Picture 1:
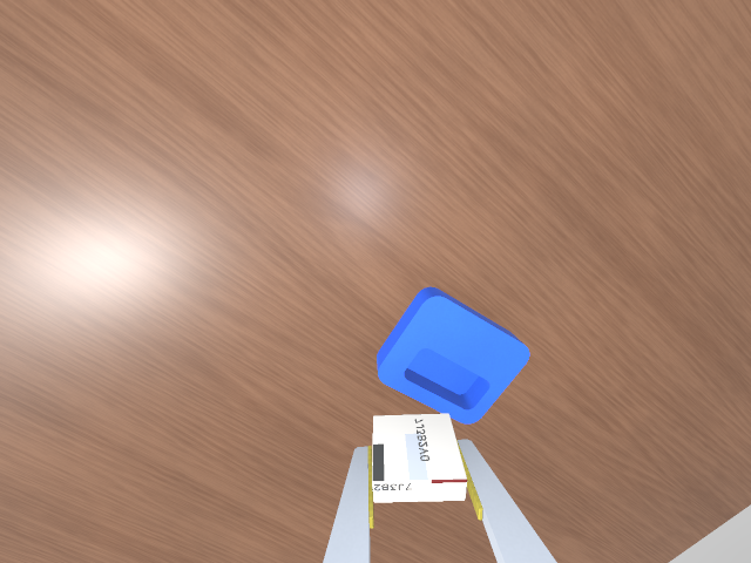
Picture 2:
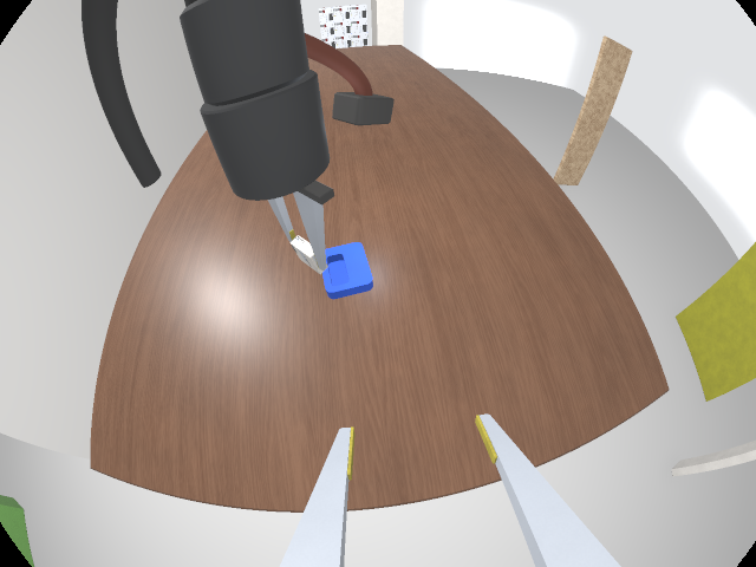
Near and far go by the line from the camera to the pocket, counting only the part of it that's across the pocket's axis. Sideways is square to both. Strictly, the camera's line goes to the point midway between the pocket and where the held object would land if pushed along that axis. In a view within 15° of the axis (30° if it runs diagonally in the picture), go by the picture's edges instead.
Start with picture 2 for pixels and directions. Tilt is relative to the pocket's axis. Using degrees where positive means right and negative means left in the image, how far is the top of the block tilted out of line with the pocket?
-7°

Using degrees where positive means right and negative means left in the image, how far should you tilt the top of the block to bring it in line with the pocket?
7°

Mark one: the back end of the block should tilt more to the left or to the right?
right

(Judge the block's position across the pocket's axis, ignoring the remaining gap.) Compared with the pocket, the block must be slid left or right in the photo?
Right

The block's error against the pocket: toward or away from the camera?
Away

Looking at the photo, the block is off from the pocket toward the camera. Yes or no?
No

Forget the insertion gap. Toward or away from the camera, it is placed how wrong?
Too far away from the camera

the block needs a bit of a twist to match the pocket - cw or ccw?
cw
